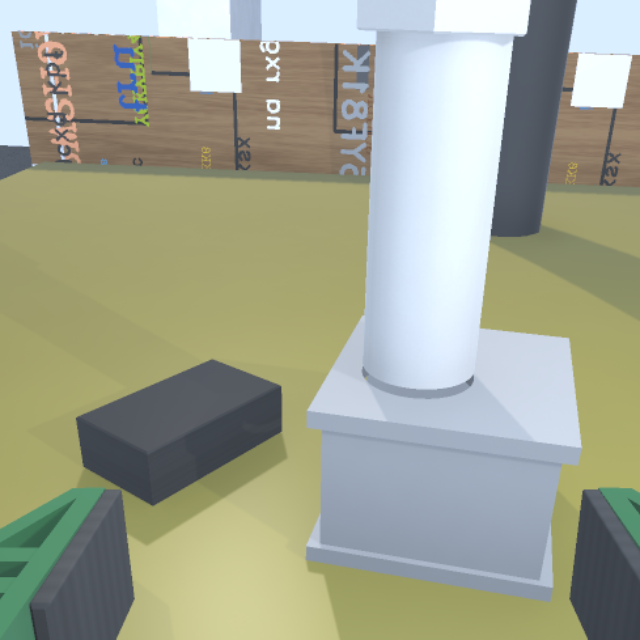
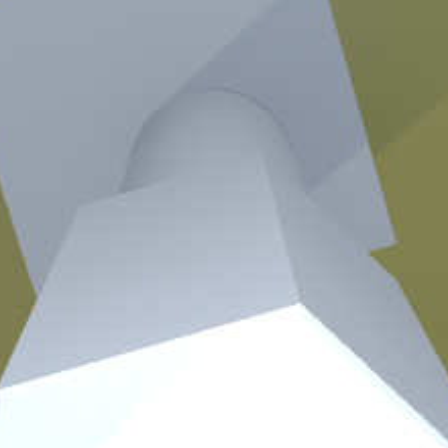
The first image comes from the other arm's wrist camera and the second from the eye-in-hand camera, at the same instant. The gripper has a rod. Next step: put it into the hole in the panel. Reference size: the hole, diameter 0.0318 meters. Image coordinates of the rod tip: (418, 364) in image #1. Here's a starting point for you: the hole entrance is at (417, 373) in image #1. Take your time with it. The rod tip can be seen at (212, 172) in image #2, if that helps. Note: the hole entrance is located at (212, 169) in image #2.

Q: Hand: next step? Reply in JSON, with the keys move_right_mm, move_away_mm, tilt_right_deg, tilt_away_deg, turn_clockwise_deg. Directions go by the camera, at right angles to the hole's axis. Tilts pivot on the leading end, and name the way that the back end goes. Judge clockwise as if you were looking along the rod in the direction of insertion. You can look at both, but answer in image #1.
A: {"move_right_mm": 0.0, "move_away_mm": 0.0, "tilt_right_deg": 0, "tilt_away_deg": 0, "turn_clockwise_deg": 0}
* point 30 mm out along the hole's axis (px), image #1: (426, 271)
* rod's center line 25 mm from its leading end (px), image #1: (425, 279)
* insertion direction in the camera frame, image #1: [-0.03, 0.89, 0.45]
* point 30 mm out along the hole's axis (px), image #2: (213, 207)
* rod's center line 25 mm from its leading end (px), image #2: (213, 204)
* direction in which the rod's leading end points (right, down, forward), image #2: [-0.02, -0.12, 0.99]
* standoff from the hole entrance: 2.7 mm
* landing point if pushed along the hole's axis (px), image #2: (212, 169)
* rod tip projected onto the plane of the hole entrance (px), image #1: (417, 373)
